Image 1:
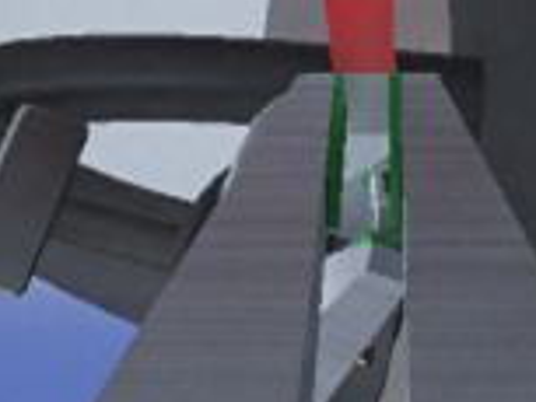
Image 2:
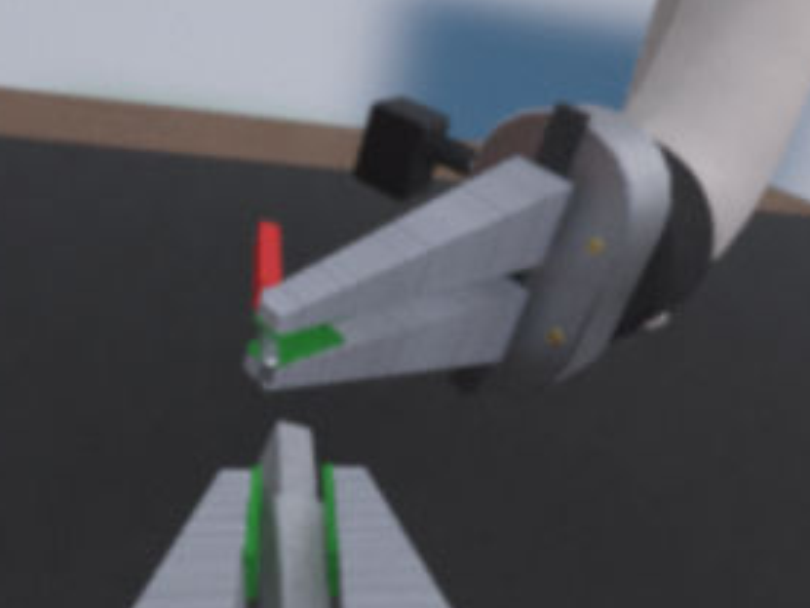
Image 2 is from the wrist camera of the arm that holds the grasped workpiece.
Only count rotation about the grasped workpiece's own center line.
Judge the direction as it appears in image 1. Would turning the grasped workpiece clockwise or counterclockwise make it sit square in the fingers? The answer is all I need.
Clockwise
